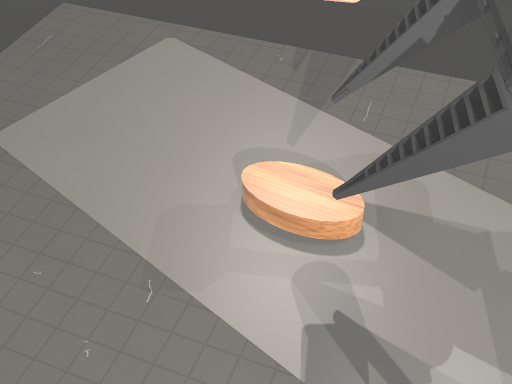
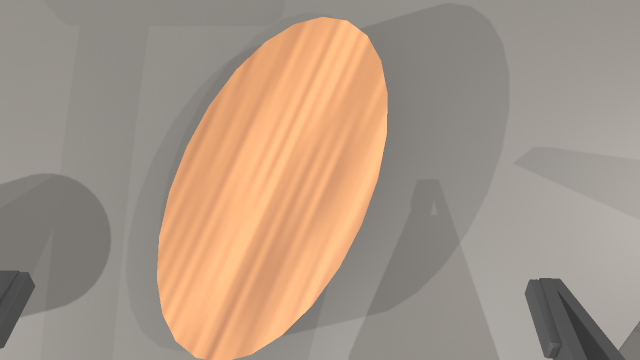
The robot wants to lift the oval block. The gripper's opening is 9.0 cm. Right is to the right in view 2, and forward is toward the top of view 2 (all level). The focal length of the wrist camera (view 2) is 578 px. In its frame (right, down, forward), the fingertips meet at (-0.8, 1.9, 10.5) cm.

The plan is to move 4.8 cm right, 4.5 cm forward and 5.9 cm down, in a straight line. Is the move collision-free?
No

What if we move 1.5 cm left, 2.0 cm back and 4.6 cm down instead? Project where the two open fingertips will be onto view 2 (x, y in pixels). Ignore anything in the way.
(66, 340) and (411, 346)

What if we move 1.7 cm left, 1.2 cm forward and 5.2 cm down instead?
(70, 218) and (397, 223)
